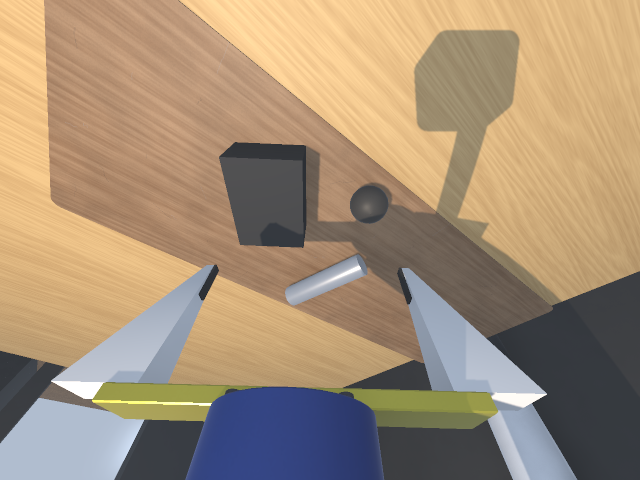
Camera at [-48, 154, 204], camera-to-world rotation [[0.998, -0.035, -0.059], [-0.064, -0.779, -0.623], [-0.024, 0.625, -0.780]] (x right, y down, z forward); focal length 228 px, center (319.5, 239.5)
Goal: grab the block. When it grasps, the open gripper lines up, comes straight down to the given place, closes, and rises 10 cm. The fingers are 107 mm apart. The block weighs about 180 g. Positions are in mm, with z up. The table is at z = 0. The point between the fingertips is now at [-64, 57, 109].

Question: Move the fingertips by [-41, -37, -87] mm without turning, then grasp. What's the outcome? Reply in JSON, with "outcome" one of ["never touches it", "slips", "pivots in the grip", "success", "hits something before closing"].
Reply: {"outcome": "success"}

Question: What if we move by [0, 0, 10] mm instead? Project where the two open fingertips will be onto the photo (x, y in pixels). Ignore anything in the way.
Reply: [211, 280] and [402, 283]

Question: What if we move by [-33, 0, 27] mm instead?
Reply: [136, 307] and [344, 311]
